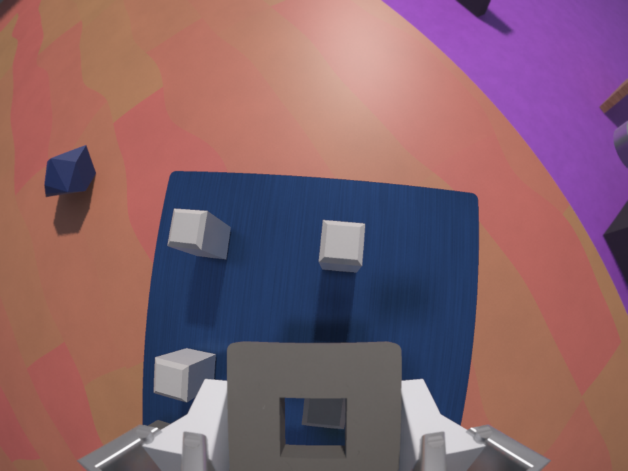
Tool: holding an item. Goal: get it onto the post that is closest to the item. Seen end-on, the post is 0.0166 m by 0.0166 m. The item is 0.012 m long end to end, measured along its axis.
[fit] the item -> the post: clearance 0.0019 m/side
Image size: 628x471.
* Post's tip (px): (324, 410)
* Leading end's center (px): (315, 418)
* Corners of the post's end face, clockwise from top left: (310, 393), (343, 396), (339, 426), (306, 422)
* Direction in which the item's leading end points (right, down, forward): [0.05, 0.28, 0.96]
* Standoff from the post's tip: 14 mm
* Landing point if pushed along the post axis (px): (317, 406)
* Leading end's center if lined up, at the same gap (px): (323, 423)

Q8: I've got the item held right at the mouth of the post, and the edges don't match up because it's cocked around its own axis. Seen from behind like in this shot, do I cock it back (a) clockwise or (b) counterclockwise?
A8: a

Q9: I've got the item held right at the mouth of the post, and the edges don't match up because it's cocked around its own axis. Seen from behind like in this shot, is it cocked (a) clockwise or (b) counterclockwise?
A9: b

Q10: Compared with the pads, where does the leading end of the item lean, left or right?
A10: Right

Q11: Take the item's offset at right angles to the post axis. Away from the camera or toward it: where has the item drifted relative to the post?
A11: Toward it

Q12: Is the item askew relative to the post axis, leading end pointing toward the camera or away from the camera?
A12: Away

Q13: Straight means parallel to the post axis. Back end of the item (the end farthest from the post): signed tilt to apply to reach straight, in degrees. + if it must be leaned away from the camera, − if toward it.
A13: 5°

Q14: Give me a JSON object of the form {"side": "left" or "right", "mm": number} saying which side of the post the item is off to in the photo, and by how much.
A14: {"side": "left", "mm": 3}

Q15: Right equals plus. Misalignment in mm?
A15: -3 mm
